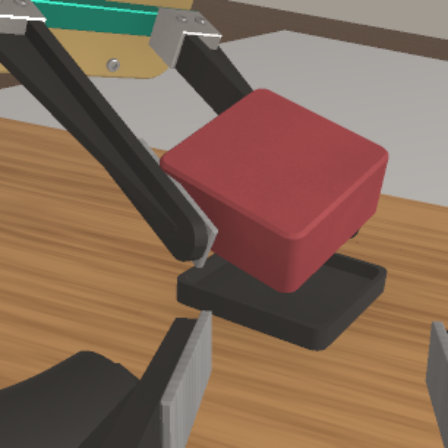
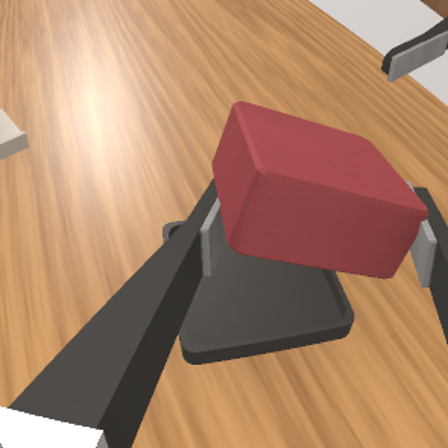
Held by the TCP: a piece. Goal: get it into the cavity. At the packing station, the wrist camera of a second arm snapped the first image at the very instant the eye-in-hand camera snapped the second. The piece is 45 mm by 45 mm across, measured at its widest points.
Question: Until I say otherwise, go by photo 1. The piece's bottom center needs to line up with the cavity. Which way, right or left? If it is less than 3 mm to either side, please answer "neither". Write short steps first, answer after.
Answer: Bottom at (270, 214), cavity at (285, 273)
Gap along the axis ≈ 21.8 mm
Pushed straight in, it lands at (263, 284)
Its miss has a component of 20.6 px left
Scale that way ≈ 3.35 px/mm
Offset = 20.6 / 3.35 = 6.1 mm
Answer: Right
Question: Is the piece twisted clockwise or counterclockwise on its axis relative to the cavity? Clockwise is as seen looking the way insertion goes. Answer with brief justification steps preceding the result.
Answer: Across its bottom, its midline runs from (211, 181) to (334, 250)
Matched to the cavity, that would run from (206, 185) to (338, 245)
So it's rolled about 6° clockwise
Answer: Clockwise
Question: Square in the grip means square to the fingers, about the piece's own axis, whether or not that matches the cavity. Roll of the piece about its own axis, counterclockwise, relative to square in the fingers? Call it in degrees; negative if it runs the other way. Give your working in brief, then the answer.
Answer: Across its bottom, its midline runs from (211, 181) to (334, 250)
Square in the fingers, that would run from (228, 171) to (316, 262)
So it's rolled about 18° counterclockwise
Answer: +18
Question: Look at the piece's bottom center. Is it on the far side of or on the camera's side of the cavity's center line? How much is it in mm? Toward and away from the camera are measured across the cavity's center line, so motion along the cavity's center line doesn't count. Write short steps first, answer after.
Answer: Photo 1: bottom at (270, 214), cavity at (285, 273)
Photo 2: bottom at (296, 218), cavity at (252, 270)
Let g be the gap along the axis, d the offset away from photo 1's camera, and s the offset to the right in photo 1
s ≈ -6.1 mm
In photo 1 it looks 15.9 mm out along the axis: 0.9 g + 0.44 d + 0.01 s = 15.9
In photo 2 it looks 15.1 mm out along the axis: 0.64 g - 0.53 d + 0.55 s = 15.1
Solving: g = 21.9 mm, d = -8.4 mm
Answer: Camera's side, 8.4 mm
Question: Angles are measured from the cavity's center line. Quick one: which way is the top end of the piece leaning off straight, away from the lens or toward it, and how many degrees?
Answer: Toward the lens, 21°
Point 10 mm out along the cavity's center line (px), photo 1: (289, 243)
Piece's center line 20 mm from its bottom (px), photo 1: (276, 157)
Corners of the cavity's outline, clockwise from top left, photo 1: (180, 278), (257, 231), (383, 269), (321, 327)
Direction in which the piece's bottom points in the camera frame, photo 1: [-0.06, 0.62, 0.78]
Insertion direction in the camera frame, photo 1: [-0.08, 0.86, 0.51]
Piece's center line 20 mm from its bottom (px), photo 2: (325, 154)
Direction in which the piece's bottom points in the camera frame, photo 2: [-0.36, 0.84, 0.40]
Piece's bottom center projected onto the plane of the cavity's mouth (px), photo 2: (287, 270)
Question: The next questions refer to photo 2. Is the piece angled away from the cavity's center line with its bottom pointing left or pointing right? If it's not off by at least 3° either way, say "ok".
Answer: Left
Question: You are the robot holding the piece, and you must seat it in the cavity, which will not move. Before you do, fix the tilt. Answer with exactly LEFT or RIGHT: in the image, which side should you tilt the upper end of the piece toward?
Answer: LEFT
